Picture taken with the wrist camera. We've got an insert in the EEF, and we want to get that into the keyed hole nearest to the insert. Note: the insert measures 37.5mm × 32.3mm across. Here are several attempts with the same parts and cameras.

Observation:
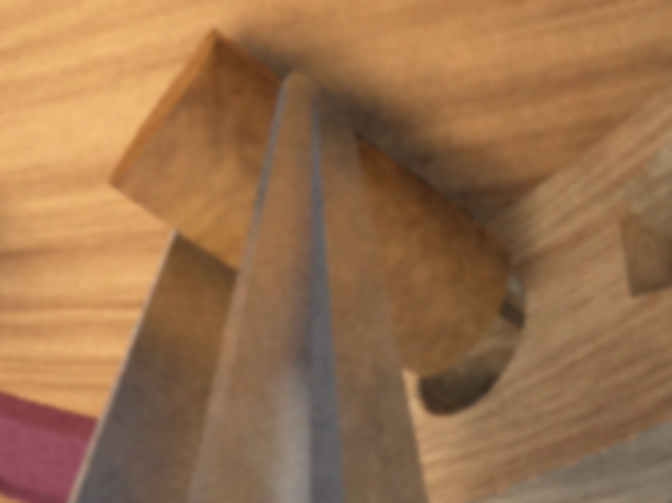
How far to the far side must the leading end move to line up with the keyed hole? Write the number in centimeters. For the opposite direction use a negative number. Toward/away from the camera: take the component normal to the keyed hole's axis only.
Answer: 0.32
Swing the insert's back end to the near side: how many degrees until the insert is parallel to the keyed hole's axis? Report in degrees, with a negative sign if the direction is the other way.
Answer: 0
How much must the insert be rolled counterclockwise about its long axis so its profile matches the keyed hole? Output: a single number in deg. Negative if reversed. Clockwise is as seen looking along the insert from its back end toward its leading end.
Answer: 3
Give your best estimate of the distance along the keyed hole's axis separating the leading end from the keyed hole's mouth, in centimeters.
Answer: 1.00

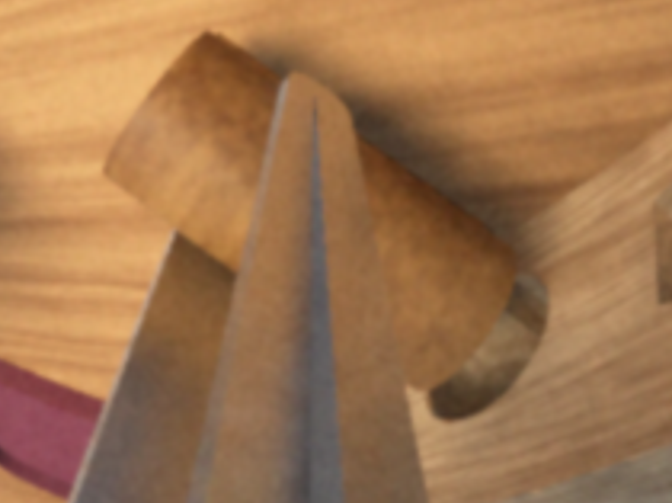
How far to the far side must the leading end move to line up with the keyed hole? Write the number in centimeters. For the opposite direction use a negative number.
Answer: 0.29
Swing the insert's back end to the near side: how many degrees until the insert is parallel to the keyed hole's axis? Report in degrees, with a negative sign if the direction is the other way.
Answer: 7
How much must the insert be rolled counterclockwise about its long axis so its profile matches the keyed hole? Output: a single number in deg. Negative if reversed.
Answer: 1
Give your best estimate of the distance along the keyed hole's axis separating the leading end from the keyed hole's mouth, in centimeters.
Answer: 0.95

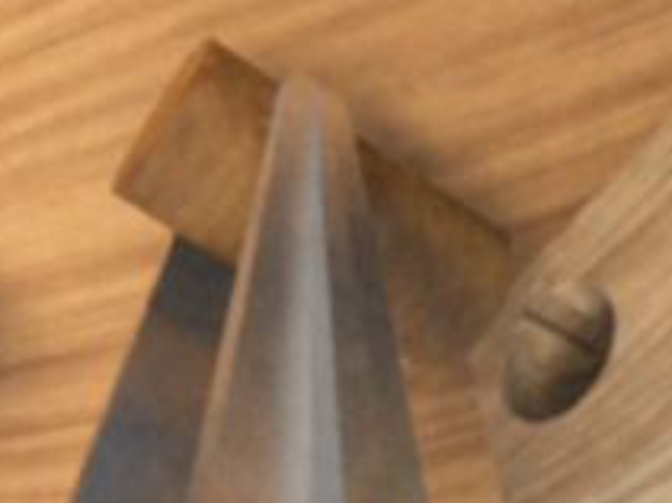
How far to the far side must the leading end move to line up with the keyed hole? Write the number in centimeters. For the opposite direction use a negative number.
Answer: 0.00
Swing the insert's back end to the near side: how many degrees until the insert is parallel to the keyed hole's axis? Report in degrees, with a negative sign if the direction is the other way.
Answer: 0
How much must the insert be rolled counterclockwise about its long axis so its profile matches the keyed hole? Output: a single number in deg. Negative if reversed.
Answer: 0
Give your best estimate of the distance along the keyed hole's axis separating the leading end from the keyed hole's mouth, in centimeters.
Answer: 2.94

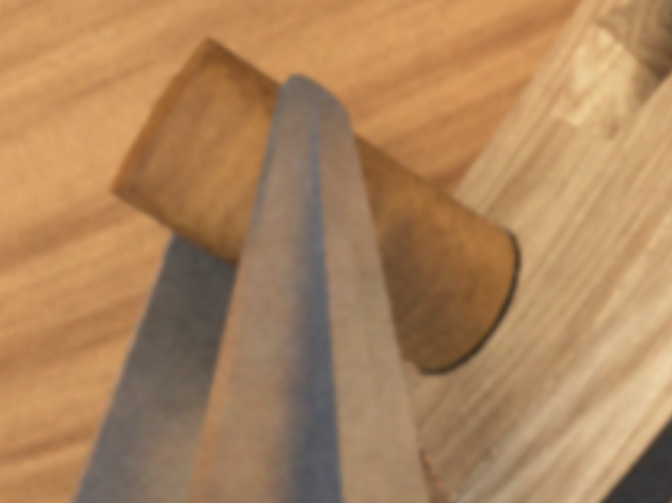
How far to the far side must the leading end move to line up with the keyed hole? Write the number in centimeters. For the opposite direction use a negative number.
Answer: -0.02
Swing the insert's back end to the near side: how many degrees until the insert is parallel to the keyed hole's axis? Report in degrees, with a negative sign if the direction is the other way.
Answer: 0
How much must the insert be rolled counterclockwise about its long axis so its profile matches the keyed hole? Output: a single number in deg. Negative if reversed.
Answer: 0
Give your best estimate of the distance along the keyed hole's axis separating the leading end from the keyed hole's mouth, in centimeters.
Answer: 0.08

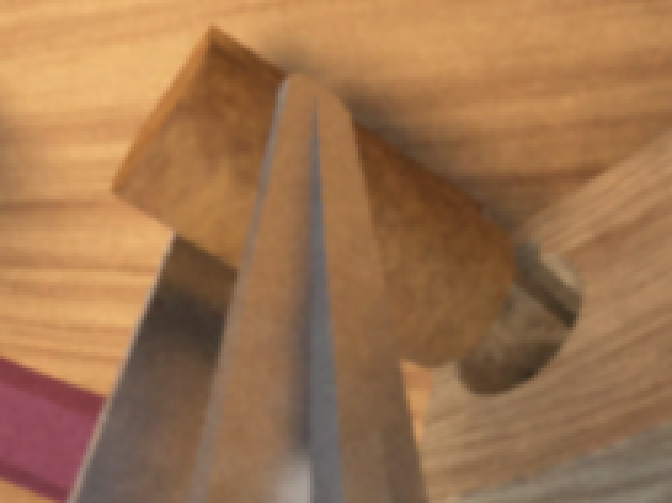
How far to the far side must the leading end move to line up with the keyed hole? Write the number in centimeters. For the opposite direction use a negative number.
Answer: -0.28
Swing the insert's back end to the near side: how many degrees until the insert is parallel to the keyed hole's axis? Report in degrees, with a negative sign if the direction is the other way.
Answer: -1
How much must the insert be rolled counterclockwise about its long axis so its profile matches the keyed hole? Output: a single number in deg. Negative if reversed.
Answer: 8
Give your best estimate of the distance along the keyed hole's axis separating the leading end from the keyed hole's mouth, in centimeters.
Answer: 1.38

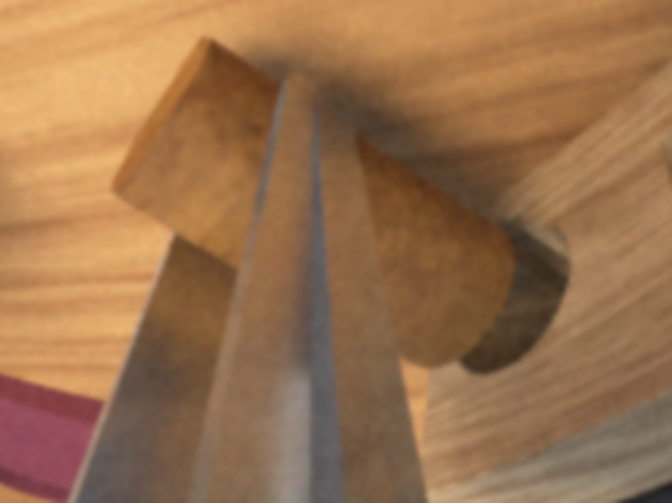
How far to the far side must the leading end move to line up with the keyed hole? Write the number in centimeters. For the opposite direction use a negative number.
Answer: -0.34
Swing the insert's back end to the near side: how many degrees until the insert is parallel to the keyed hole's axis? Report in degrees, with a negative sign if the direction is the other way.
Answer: 0
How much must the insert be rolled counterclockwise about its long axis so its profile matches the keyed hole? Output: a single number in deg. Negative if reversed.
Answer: -3
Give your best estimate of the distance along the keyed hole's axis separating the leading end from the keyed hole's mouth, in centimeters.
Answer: 0.85

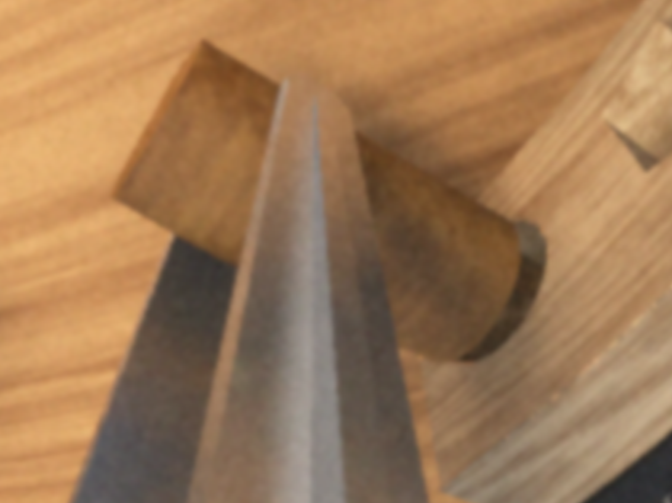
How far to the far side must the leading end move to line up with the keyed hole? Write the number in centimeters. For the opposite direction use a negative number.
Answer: 0.63
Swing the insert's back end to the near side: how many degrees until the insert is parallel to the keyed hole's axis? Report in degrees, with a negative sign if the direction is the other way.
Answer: 1
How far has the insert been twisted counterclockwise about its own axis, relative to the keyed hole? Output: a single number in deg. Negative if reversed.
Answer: 2
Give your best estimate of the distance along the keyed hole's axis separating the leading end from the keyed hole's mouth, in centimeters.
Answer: 0.90

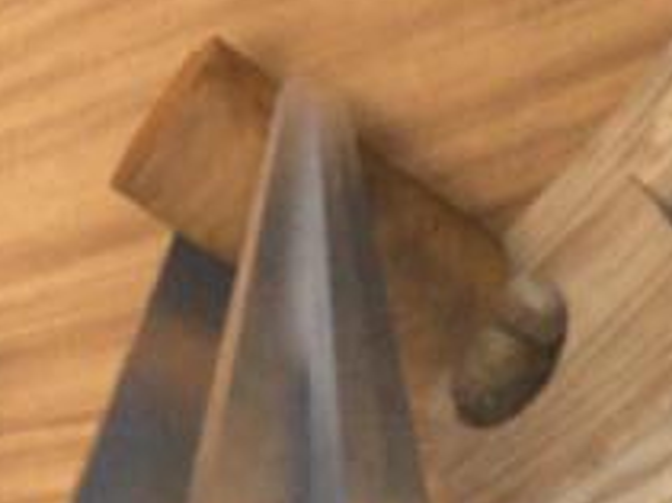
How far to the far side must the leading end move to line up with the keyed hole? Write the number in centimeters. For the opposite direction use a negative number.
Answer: -0.73
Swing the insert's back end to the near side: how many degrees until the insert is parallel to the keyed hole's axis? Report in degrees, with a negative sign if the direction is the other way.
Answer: -1
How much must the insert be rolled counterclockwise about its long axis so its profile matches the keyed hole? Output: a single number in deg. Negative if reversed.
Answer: 2
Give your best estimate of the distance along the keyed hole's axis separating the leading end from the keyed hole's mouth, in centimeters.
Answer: 1.23
